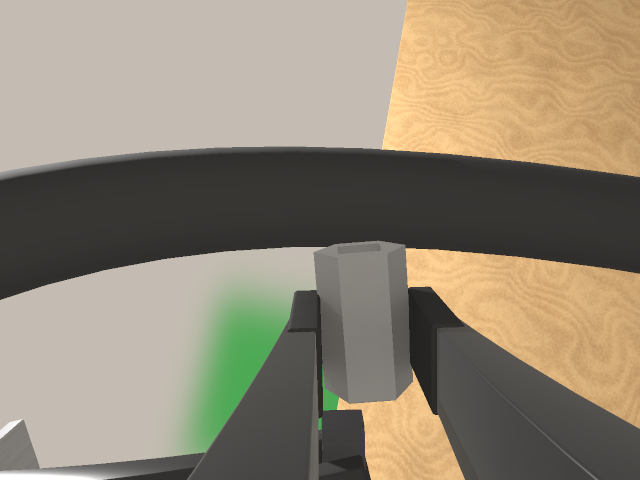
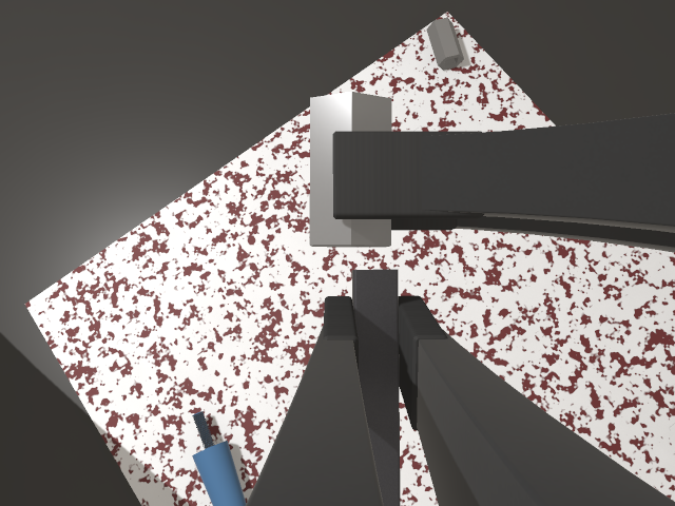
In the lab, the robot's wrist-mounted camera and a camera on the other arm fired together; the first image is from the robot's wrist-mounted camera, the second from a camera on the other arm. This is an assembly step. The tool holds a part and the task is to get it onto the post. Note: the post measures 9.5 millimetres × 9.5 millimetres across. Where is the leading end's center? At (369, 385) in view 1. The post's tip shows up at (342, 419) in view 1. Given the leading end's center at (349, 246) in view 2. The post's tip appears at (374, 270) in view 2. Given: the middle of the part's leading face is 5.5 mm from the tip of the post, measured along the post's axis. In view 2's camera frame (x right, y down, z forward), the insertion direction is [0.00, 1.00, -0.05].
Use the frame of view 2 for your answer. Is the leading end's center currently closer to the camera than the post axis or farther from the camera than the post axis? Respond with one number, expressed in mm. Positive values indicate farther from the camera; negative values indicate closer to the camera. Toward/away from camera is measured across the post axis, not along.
6.4
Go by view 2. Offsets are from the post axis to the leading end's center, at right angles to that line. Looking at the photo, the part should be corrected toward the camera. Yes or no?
Yes
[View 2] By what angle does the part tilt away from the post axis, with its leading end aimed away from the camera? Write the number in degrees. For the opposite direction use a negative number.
3
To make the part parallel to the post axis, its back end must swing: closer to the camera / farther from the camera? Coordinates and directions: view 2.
Farther
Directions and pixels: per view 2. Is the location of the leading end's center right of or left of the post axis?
Left
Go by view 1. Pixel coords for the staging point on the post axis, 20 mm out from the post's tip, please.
(340, 334)
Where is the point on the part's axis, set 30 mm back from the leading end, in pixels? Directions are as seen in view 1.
(360, 260)
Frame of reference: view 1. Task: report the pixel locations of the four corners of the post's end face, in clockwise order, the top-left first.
(321, 410), (361, 409), (364, 428), (321, 429)
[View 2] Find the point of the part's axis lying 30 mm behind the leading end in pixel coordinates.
(350, 116)
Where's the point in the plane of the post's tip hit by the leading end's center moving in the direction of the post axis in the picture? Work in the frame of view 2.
(349, 270)
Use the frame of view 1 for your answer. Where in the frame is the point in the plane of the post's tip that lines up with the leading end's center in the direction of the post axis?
(369, 408)
